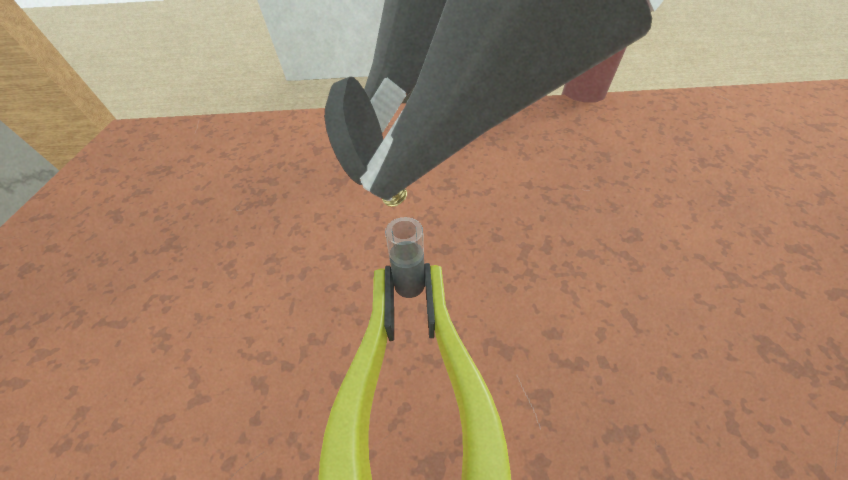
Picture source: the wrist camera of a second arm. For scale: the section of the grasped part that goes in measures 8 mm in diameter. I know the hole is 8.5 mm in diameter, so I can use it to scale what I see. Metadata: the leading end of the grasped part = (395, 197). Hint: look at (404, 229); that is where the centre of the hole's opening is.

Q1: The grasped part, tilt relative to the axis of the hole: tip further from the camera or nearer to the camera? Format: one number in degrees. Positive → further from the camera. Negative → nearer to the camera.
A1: 0
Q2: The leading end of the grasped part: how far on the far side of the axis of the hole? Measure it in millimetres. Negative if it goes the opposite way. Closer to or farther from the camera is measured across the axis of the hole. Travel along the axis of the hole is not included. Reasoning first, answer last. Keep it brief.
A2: Tip at (395, 197), hole at (404, 229)
Gap along the axis ≈ 13.7 mm
Pushed straight in, it lands at (399, 228)
Its miss has a component of 2.0 px further from the camera
Scale that way ≈ 2.12 px/mm
Offset = 2.0 / 2.12 = 0.9 mm
So: 0.9
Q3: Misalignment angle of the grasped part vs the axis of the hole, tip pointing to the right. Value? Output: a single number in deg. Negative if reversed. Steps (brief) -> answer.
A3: Tip at (395, 197)
30 mm back along its center line: (346, 111)
If it were straight, that would be at (384, 102)
The difference has a component of 39.0 px to the left
At about 4.21 px/mm, that's 39.0 / 4.21 = 9.3 mm
Its back end leans asin(9.3 / 30) = 18° that way, so its tip points to the right
So: 18
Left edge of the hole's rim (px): (391, 231)
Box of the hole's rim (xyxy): [391, 220, 416, 239]
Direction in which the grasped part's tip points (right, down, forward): [0.33, 0.59, 0.73]
